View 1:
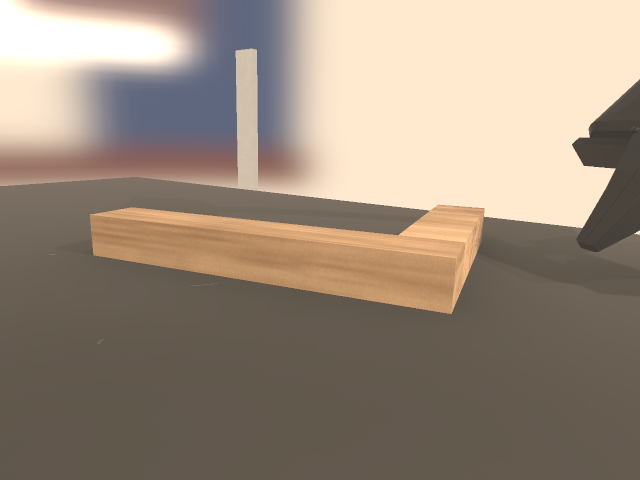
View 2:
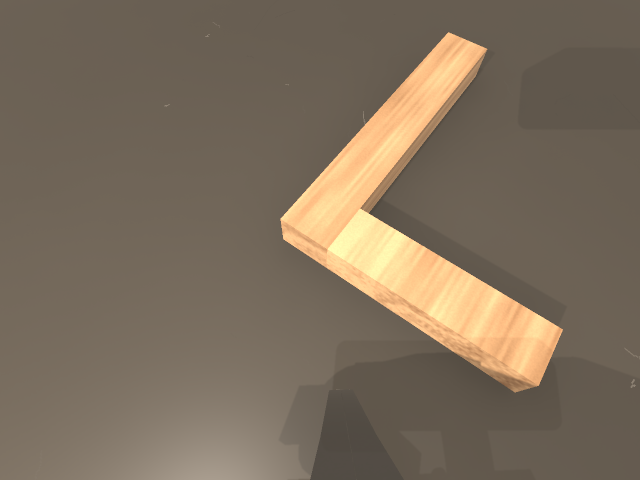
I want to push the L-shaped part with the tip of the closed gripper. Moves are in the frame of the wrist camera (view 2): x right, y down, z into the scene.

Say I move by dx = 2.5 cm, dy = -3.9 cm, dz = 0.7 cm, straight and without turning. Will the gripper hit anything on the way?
No
